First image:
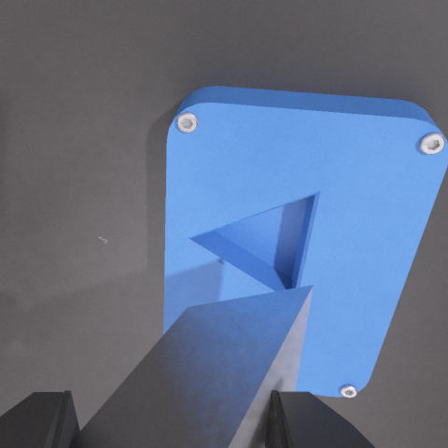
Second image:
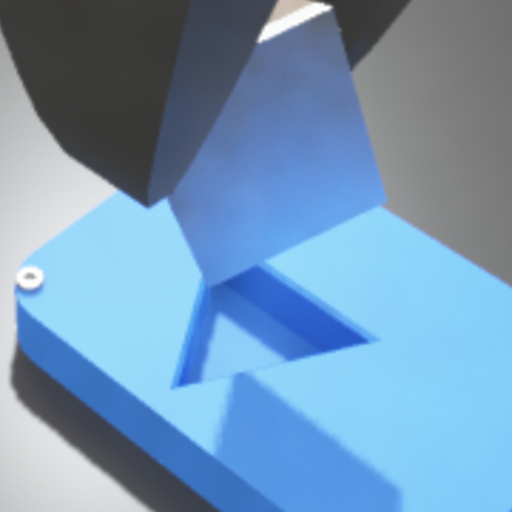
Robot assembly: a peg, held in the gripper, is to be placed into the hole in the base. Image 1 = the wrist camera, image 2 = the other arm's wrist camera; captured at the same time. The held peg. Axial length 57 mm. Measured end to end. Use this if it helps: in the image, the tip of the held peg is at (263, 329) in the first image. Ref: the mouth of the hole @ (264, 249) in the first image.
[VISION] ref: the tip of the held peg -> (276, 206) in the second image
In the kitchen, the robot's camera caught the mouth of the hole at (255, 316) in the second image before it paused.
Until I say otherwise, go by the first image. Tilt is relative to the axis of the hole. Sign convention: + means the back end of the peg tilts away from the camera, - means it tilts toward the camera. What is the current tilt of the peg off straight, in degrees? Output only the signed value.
-6.7
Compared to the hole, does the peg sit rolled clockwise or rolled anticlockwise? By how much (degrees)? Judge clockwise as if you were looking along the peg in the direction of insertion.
anticlockwise, 2.5 degrees
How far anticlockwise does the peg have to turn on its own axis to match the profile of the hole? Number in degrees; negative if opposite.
-2.5
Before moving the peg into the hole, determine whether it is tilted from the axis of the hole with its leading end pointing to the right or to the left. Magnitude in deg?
right, 18.6 degrees
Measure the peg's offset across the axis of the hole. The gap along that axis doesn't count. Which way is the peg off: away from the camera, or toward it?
away
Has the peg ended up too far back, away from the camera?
Yes
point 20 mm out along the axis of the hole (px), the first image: (263, 294)
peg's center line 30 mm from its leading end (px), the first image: (211, 416)
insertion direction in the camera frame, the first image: [0.17, -0.53, 0.83]
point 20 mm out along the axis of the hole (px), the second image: (262, 244)
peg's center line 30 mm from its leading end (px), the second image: (240, 109)
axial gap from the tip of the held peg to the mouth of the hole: 30.9 mm
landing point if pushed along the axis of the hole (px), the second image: (265, 320)
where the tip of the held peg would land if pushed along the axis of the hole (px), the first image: (265, 255)
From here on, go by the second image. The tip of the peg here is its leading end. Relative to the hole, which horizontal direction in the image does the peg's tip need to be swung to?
Left
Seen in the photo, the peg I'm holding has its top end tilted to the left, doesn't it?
Yes
